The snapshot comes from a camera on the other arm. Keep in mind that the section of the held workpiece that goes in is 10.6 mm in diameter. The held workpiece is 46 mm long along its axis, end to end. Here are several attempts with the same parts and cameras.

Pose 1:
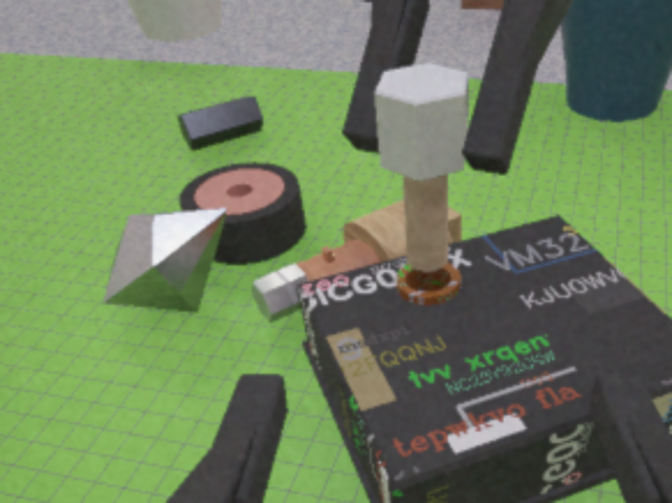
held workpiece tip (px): [427, 262]
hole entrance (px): [428, 277]
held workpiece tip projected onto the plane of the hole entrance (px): [428, 277]

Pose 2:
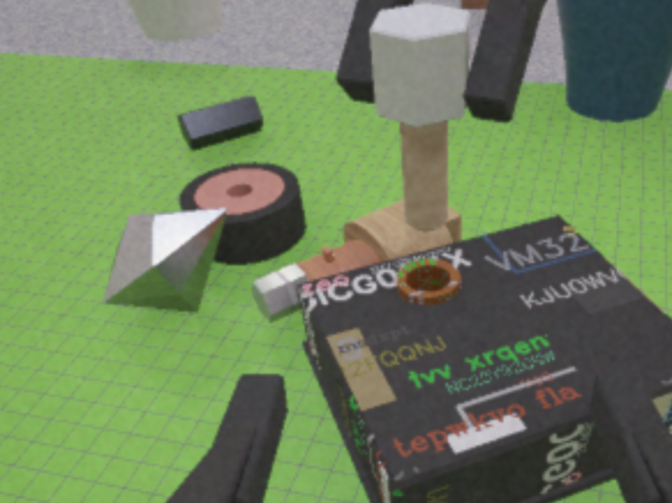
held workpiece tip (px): [426, 222]
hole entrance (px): [428, 277]
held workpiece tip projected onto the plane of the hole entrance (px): [428, 277]

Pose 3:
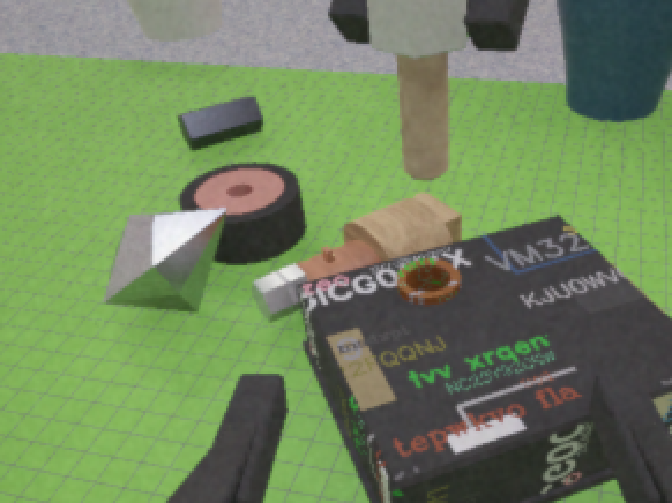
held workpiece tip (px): [426, 172]
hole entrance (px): [428, 277]
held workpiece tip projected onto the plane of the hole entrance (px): [429, 277]
